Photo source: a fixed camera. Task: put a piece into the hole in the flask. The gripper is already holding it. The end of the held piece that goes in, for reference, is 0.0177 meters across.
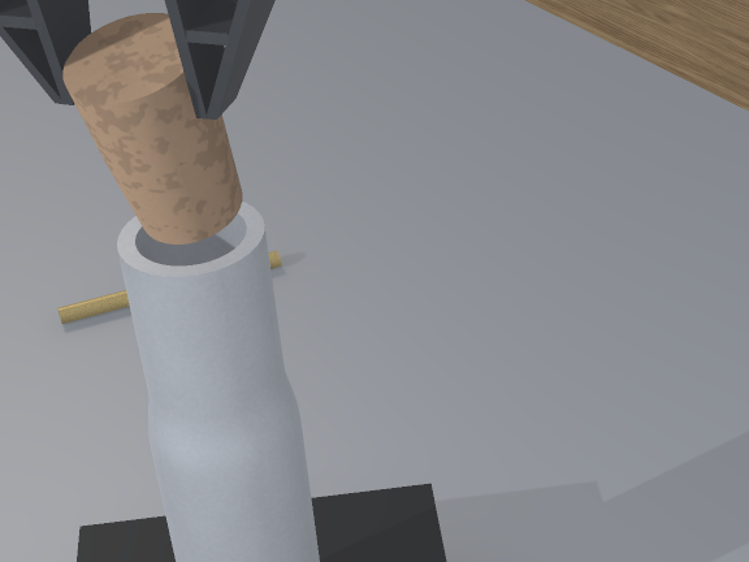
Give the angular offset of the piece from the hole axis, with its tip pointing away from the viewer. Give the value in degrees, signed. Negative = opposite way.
10
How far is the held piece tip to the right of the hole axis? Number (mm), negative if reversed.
0.8
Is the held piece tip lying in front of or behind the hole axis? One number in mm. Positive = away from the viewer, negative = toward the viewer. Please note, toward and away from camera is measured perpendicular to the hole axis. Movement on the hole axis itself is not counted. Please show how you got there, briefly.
Tip at [191, 206], hole at [191, 234]
Gap along the axis ≈ 12.4 mm
Pushed straight in, it lands at [203, 274]
Its miss has a component of 41.9 px toward the viewer
Scale that way ≈ 3.48 px/mm
Offset = 41.9 / 3.48 = 12.0 mm
Answer: -12.0
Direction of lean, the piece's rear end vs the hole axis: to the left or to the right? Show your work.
Tip at [191, 206]
20 mm back along its center line: [149, 103]
If it were straight, that would be at [170, 84]
The difference has a component of 24.0 px to the left
At about 7.26 px/mm, that's 24.0 / 7.26 = 3.3 mm
Its rear end leans asin(3.3 / 20) = 9° that way, so its tip points to the right
Answer: left
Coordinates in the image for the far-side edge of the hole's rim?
[186, 205]
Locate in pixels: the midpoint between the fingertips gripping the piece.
[144, 100]
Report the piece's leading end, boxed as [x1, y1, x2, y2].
[141, 169, 242, 244]
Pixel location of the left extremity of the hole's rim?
[135, 243]
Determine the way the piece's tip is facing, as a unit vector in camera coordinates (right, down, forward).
[0.20, 0.65, 0.73]
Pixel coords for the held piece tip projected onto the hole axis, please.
[179, 167]
